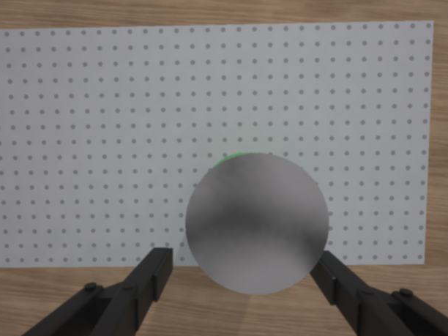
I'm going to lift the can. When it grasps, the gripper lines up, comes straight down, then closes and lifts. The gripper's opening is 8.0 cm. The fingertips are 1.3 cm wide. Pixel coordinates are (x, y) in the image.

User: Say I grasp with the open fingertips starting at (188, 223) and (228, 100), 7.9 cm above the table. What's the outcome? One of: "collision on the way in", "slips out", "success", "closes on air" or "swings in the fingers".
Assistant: collision on the way in
